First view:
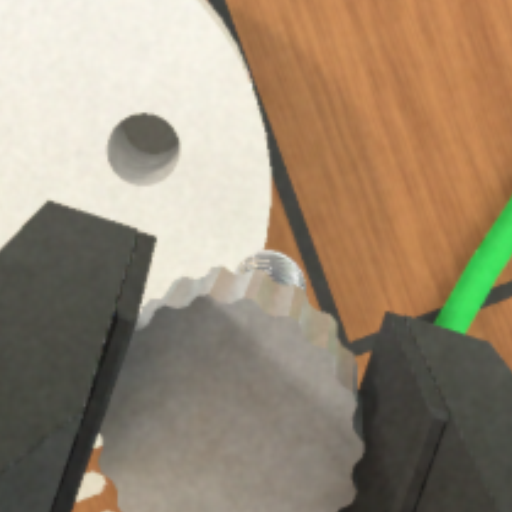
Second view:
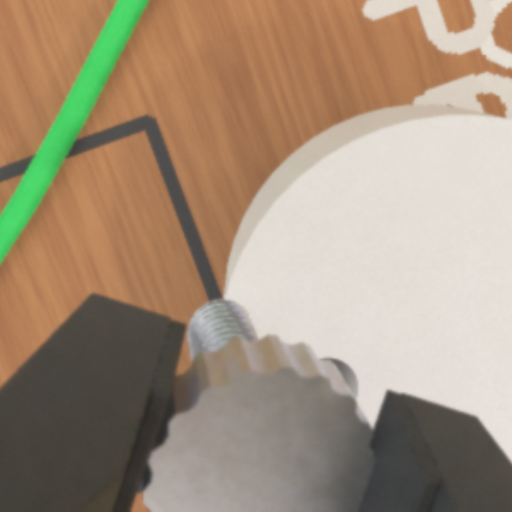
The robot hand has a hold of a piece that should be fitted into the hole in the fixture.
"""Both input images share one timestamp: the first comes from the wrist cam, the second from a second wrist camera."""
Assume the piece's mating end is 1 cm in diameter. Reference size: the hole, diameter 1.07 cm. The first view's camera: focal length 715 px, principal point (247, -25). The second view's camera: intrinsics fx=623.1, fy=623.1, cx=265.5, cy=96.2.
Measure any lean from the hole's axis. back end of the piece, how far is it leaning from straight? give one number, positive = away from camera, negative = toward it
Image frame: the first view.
-2°

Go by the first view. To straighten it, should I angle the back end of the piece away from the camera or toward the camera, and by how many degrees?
Away from the camera, 2 degrees

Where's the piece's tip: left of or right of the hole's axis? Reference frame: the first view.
Right

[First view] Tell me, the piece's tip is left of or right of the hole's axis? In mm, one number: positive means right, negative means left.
18.7

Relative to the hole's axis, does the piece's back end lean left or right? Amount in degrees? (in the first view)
Left, 11 deg

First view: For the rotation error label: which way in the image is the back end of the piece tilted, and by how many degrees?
Left, 11°

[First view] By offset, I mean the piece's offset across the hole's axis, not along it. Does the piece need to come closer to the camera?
Yes.

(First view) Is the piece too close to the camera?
No.
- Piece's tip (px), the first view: (269, 286)
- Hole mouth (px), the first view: (143, 149)
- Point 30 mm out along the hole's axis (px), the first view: (112, 223)
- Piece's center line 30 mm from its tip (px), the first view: (228, 417)
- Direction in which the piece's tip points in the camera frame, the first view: [0.15, 0.03, 0.99]
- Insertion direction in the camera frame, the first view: [-0.04, -0.01, 1.00]
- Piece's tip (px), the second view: (219, 328)
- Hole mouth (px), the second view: (327, 388)
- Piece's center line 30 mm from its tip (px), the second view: (260, 464)
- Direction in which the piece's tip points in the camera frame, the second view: [-0.21, -0.11, 0.97]
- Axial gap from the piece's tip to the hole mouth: 11.0 mm
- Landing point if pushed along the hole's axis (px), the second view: (223, 300)
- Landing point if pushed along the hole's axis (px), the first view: (264, 253)

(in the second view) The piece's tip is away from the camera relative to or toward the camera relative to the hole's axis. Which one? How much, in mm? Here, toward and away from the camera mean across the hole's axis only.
Toward, 16.8 mm

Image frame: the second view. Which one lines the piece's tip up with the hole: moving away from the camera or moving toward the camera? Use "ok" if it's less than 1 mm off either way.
Away

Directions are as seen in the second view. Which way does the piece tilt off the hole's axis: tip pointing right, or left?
Left

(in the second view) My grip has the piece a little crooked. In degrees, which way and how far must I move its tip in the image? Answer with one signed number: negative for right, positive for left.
-11°
